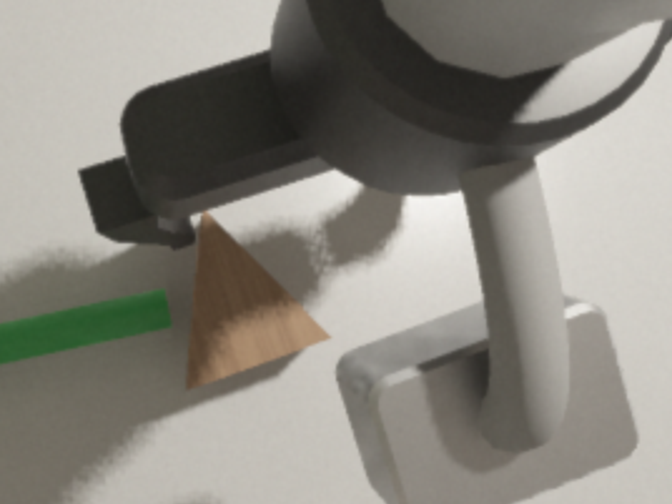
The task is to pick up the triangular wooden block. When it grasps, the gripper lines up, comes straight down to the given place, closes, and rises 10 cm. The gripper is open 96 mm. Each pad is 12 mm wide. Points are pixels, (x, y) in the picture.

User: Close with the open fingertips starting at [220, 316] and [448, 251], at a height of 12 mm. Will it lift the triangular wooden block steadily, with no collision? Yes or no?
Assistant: No
